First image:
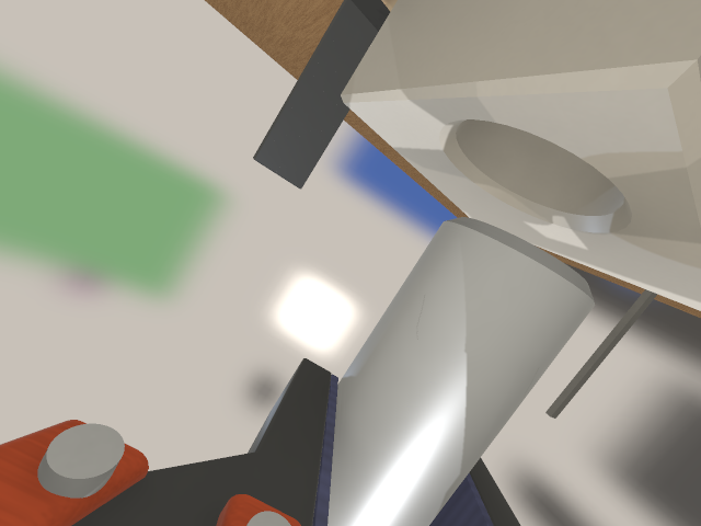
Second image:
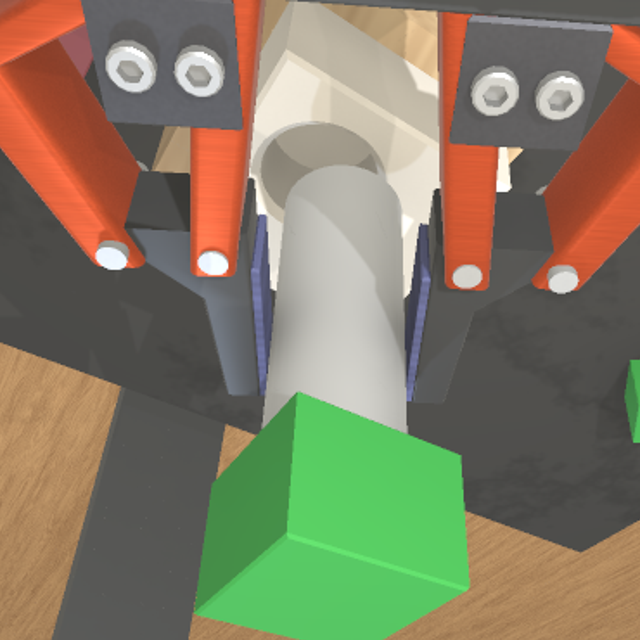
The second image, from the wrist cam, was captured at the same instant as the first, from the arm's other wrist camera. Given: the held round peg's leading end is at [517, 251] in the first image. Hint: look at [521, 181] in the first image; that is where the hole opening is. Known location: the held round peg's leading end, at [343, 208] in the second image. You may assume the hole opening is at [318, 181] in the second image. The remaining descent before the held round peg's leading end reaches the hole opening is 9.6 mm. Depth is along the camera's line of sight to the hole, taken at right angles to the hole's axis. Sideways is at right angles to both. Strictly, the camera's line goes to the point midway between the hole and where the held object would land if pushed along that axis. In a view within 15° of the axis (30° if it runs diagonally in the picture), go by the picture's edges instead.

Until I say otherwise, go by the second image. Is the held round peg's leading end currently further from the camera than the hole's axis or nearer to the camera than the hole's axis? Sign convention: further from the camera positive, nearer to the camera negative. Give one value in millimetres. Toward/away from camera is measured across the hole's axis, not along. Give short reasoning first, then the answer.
The second image: tip at [343, 208], hole at [318, 181]
The first image: tip at [517, 251], hole at [521, 181]
Let g be the gap along the axis, d the offset away from the second image's camera, and s the offset to the right in the second image
s ≈ 6.1 mm
In the second image it looks 4.9 mm out along the axis: 0.61 g + 0.79 d - 0.02 s = 4.9
In the first image it looks 9.6 mm out along the axis: 0.94 g + 0.3 d + 0.14 s = 9.6
Solving: g = 9.7 mm, d = -1.1 mm
Answer: -1.1
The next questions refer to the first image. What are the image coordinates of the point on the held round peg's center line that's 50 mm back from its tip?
[359, 478]
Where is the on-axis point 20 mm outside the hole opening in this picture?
[449, 281]
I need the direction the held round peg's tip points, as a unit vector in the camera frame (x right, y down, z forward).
[0.52, -0.84, -0.13]
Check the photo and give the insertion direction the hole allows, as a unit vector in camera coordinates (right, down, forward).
[0.54, -0.83, -0.13]
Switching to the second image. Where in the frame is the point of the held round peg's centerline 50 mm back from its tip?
[336, 384]
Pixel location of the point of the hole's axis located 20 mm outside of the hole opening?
[312, 240]
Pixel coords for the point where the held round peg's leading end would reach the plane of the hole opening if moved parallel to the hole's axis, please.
[346, 181]
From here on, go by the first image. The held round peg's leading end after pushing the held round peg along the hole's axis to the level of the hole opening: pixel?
[553, 201]
